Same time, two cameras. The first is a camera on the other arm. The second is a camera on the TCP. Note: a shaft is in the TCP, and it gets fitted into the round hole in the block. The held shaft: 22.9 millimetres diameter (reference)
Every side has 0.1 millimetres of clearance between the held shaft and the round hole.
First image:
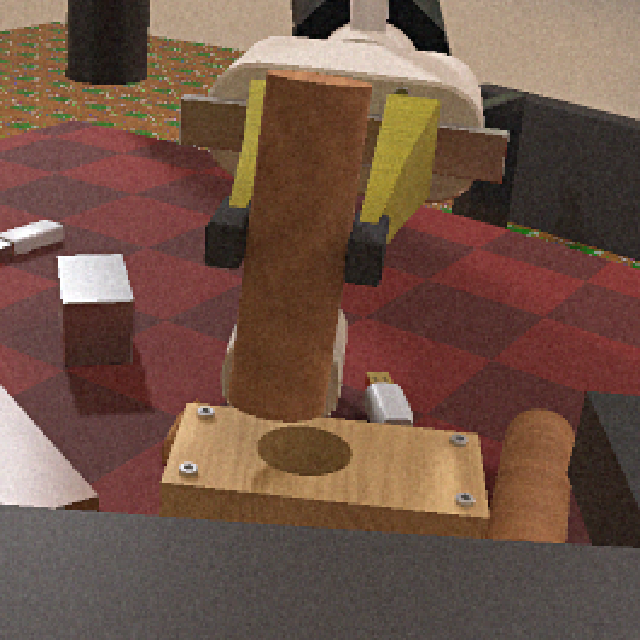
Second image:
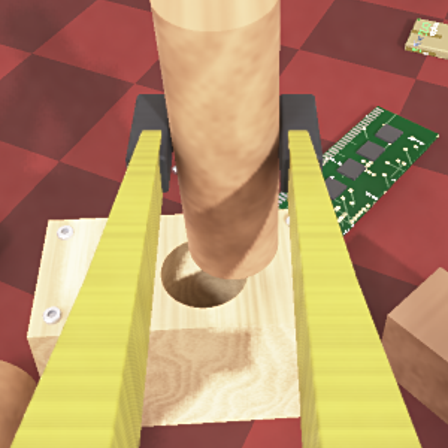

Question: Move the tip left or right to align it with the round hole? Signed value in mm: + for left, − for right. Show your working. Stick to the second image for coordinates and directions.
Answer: Tip at (233, 240), round hole at (204, 271)
Gap along the axis ≈ 12.1 mm
Pushed straight in, it lands at (233, 270)
Its miss has a component of 29.1 px right
Scale that way ≈ 3.79 px/mm
Offset = 29.1 / 3.79 = 7.7 mm
=> 7.7
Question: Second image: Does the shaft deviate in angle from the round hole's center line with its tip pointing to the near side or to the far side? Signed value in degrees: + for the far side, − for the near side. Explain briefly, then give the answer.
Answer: If it were straight, the shaft would be seen about 41° from end-on
It's seen about 35° from end-on
Its top leans 41 - 35 = 6° to the near side, so its tip points to the far side
=> 6
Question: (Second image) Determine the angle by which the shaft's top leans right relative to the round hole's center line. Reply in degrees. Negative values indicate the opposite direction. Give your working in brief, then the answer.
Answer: Tip at (233, 240)
50 mm back along its center line: (222, 97)
If it were straight, that would be at (232, 80)
The difference has a component of 10.2 px left
At about 4.88 px/mm, that's 10.2 / 4.88 = 2.1 mm
Its top leans asin(2.1 / 50) = 2° that way, so its tip points right
=> -2
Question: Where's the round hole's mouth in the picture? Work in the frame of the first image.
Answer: (304, 450)
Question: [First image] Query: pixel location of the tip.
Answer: (276, 402)
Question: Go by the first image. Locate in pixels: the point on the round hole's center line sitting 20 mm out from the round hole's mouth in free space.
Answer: (311, 376)
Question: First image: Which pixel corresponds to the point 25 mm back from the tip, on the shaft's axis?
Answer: (290, 301)
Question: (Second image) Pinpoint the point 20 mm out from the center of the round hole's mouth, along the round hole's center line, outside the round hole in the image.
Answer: (201, 219)
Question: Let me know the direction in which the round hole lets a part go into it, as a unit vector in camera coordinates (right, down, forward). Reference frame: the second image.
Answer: [0.00, 0.76, 0.65]
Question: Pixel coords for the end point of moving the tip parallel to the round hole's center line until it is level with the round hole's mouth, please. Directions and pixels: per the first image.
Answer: (272, 446)
